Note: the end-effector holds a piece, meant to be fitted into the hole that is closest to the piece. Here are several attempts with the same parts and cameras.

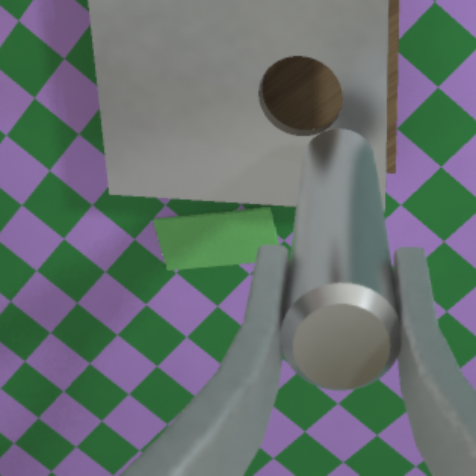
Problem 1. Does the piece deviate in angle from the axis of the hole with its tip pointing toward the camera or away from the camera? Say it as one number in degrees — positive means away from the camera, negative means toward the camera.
5.8
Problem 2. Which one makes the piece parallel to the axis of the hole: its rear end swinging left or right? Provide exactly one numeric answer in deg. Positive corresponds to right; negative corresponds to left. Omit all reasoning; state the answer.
-6.0
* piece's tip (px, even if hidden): (338, 160)

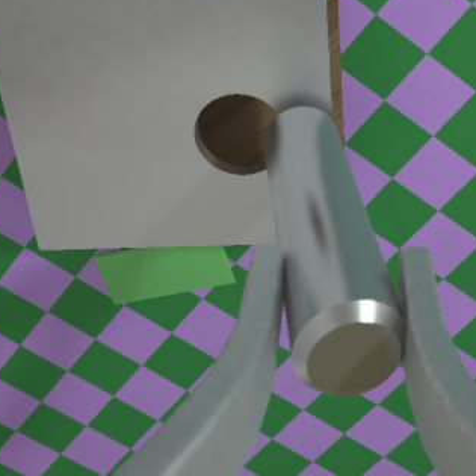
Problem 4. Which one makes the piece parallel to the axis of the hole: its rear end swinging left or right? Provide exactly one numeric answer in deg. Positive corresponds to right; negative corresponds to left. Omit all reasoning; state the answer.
-10.8
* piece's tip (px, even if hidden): (300, 136)

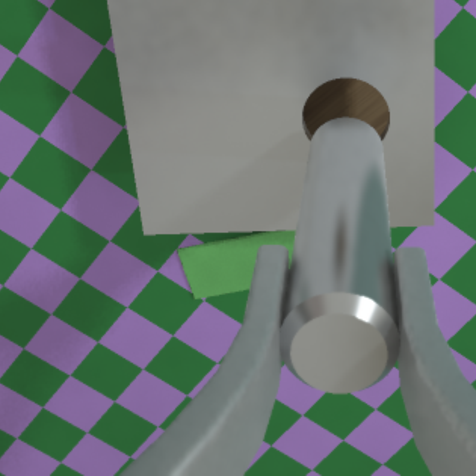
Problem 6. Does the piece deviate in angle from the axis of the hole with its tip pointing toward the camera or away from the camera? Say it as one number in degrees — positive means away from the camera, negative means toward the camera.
1.4
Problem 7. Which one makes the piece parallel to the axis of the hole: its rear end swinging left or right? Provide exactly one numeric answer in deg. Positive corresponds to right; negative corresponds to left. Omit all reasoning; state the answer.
0.9
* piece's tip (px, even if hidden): (346, 147)

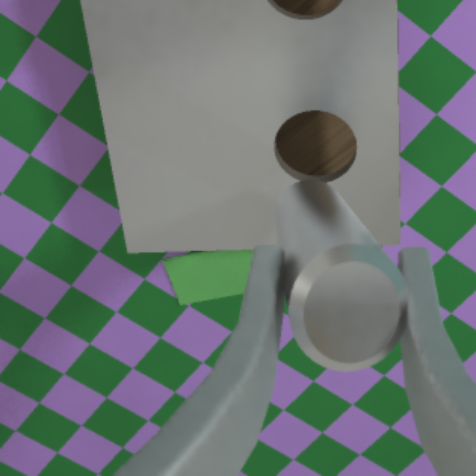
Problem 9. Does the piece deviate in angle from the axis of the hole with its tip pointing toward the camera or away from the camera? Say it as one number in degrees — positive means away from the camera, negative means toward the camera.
25.0
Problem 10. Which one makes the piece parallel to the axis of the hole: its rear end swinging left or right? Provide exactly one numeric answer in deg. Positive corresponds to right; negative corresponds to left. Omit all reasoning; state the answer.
-6.6
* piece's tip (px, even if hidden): (309, 215)

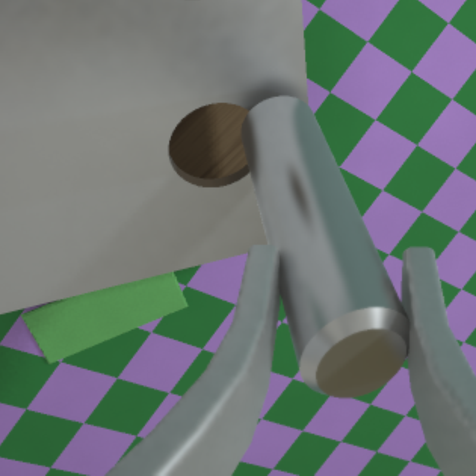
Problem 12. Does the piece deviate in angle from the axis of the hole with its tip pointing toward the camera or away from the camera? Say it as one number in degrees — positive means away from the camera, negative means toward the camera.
-4.3
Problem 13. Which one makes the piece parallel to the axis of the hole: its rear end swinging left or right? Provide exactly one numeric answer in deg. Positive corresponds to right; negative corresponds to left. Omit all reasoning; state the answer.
2.7
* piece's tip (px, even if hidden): (277, 124)

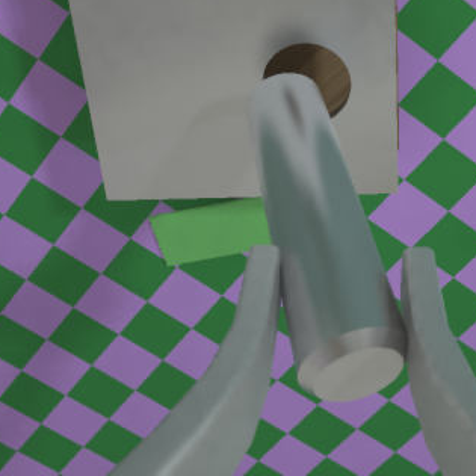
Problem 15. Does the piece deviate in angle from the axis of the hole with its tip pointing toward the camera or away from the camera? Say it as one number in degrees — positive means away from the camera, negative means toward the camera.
-11.2
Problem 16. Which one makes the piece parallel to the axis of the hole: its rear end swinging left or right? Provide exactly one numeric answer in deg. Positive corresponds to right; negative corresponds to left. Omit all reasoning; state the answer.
-18.6
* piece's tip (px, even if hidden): (282, 98)

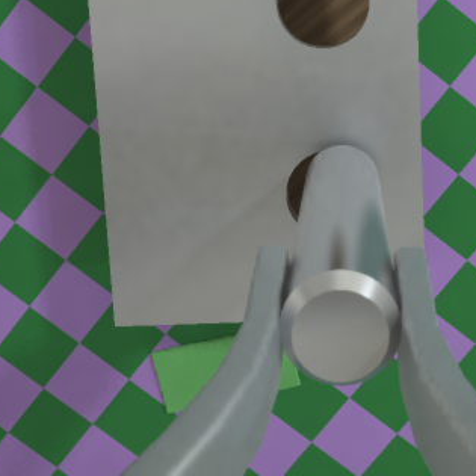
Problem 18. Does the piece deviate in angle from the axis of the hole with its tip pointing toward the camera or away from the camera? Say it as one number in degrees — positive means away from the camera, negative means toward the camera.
0.0
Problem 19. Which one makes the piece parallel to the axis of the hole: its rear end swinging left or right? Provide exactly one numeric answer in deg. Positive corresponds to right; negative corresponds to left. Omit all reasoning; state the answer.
0.0
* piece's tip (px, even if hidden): (342, 178)

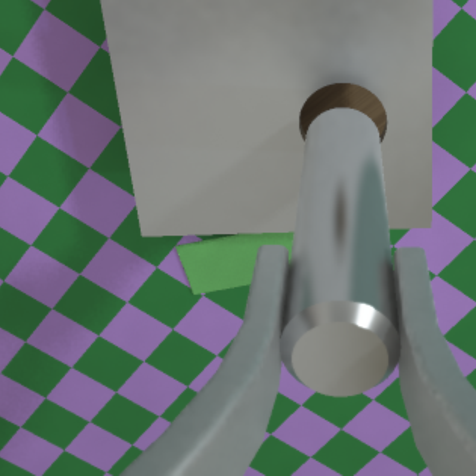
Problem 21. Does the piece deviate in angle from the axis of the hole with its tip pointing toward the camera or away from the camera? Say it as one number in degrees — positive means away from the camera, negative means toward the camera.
0.0
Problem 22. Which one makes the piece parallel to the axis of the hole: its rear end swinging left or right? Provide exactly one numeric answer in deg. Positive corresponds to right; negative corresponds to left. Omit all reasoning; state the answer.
0.0
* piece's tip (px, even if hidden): (342, 137)
